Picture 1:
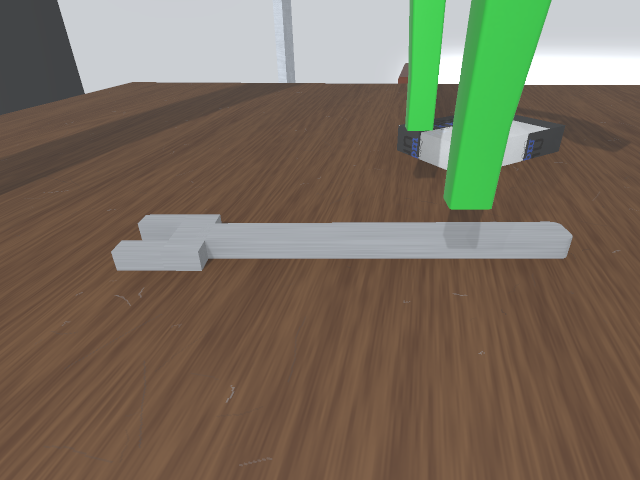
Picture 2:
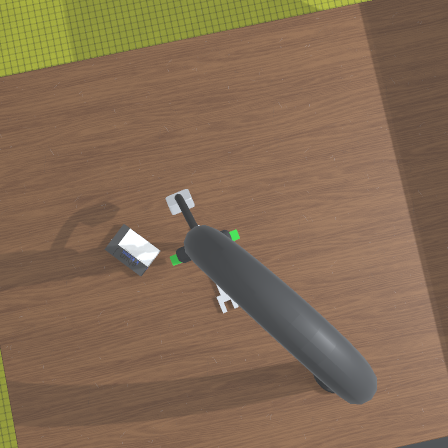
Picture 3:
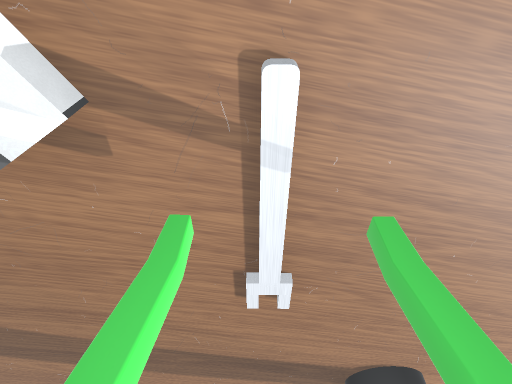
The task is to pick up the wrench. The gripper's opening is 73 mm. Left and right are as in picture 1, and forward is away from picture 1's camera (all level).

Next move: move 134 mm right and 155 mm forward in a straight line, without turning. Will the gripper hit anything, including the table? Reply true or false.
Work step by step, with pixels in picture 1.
Path of the gripper's tip: (437, 156) to (575, 81)
Height above the table: 40 mm to 40 mm
Nothing is in the way.
Answer: false
